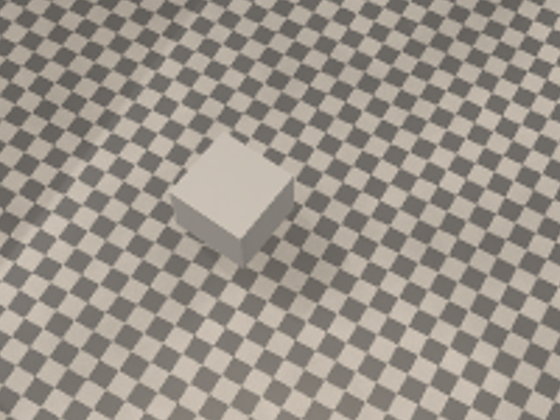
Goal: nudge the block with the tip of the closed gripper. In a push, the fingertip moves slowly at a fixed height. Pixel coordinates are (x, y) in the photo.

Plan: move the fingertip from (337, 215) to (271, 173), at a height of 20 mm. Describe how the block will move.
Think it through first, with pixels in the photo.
In the photo, it goes mostly left.
The center of mass is at (233, 200). Projected to the push's height, it's at (232, 189).
The push's line passes above the center of mass.
Pushing left, above the center of mass, turns it counterclockwise.
Answer: It slides, and turns counterclockwise by about 30° (seen from above).
